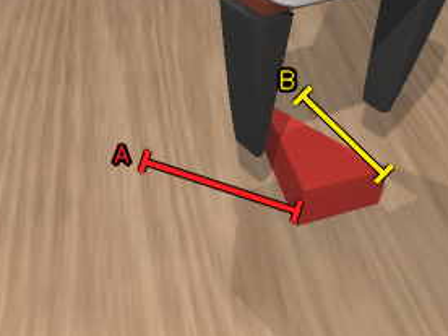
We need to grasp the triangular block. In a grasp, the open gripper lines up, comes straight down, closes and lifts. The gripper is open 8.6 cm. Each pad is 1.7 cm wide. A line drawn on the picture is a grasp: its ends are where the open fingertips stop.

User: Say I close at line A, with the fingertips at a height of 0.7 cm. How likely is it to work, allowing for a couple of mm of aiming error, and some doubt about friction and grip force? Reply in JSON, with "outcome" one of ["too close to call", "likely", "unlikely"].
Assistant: {"outcome": "unlikely"}
